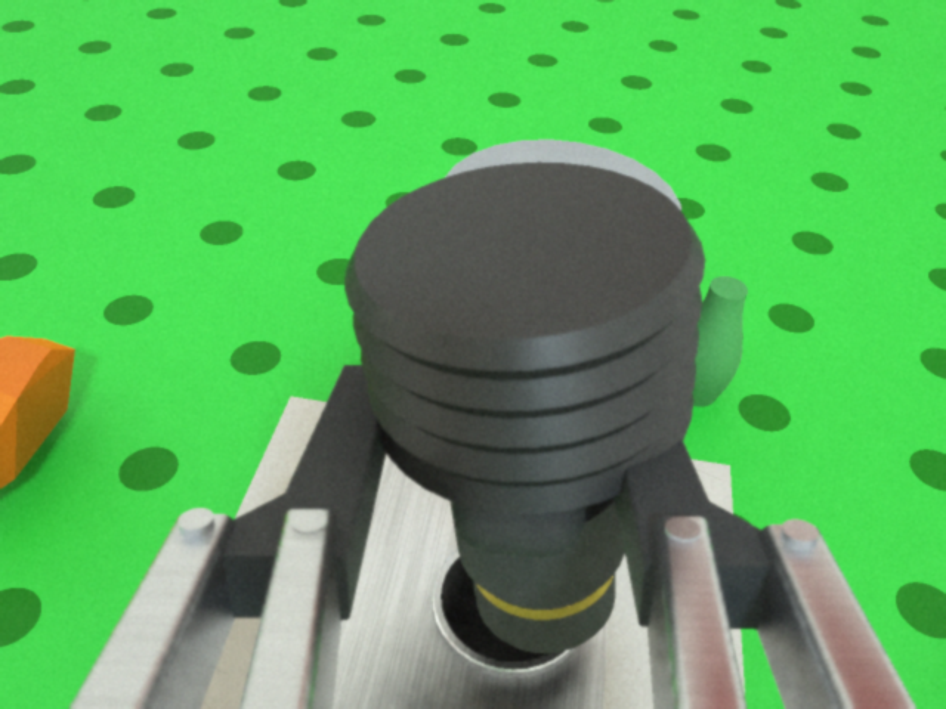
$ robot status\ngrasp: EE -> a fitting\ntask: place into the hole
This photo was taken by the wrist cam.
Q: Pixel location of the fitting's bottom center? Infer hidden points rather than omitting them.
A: (545, 594)
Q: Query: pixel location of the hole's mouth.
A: (510, 597)
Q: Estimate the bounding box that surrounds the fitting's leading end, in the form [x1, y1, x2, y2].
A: [480, 542, 611, 653]
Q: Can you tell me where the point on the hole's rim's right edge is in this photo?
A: (577, 610)
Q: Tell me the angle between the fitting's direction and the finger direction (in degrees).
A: 78°
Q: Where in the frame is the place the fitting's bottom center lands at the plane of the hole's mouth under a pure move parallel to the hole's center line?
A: (540, 619)
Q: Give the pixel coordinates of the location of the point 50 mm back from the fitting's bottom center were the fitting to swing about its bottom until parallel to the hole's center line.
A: (575, 440)
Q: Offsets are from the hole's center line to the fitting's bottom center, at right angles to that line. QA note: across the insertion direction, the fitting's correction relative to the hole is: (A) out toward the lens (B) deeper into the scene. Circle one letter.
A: B
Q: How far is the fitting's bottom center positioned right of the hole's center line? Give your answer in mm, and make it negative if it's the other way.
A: 7.5
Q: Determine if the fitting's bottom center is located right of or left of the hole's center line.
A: Right
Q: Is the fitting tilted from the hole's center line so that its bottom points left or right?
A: Right
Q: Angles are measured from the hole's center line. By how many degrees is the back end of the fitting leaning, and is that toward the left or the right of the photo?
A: 9°, toward the left.
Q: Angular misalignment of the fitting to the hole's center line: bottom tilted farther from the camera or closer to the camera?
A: Closer
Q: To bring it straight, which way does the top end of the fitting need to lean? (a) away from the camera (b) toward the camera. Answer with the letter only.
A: b
